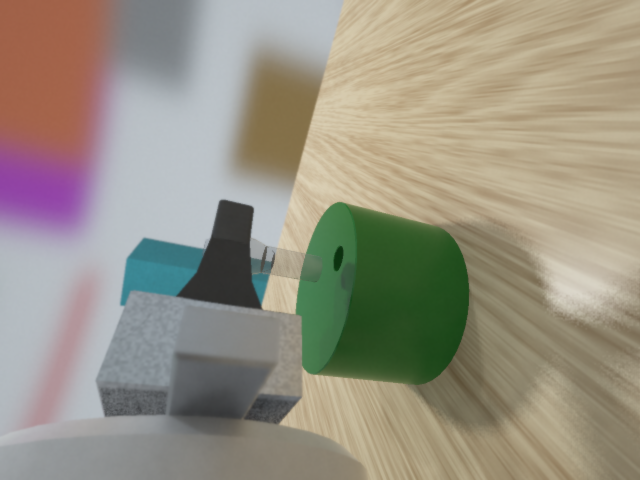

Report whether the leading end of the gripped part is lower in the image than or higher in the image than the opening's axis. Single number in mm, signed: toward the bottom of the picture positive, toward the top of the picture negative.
5
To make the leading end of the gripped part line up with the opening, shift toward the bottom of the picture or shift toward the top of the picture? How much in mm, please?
5 mm up
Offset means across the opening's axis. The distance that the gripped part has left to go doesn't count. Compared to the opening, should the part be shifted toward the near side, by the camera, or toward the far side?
Toward the far side, 5 mm.
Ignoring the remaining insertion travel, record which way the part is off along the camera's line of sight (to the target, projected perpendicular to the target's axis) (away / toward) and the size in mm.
Toward, 5 mm
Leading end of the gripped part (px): (318, 269)
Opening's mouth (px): (337, 258)
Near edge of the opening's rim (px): (342, 259)
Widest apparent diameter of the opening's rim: 26 px
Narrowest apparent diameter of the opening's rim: 9 px
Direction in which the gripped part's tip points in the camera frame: [0.94, 0.20, 0.28]
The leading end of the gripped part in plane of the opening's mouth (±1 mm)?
No
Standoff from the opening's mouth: 8 mm
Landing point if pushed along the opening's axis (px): (339, 273)
